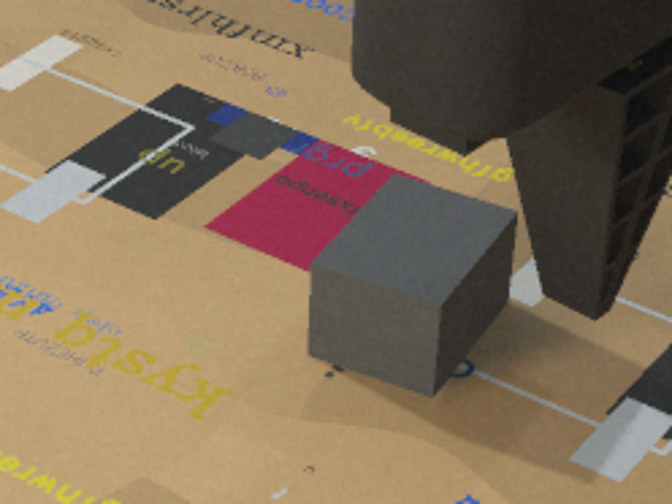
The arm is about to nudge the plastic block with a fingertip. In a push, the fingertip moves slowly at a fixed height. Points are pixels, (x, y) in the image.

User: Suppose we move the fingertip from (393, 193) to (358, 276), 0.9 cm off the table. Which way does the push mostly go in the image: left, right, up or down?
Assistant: down

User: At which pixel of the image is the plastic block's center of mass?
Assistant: (413, 283)

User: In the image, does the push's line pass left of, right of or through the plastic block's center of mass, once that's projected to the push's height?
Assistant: Left of it

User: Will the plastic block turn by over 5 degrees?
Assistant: Yes.
